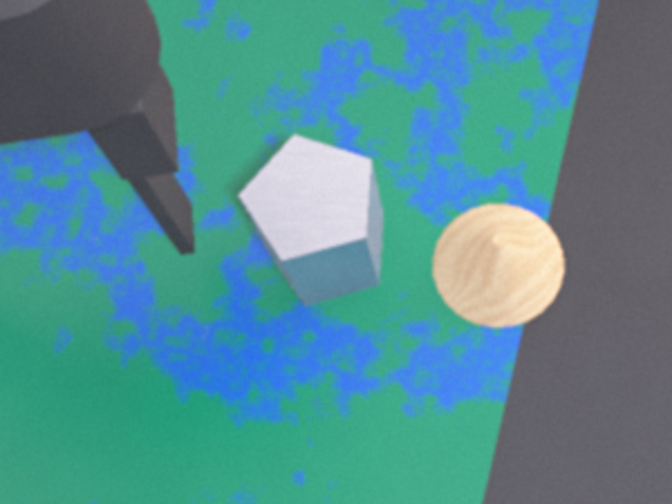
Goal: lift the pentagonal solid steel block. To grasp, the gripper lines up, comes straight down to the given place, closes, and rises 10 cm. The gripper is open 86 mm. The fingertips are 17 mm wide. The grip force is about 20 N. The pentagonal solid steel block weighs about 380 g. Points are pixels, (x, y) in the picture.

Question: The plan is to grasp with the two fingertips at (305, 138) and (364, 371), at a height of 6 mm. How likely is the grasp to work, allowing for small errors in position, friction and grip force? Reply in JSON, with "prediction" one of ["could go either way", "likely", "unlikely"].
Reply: {"prediction": "likely"}
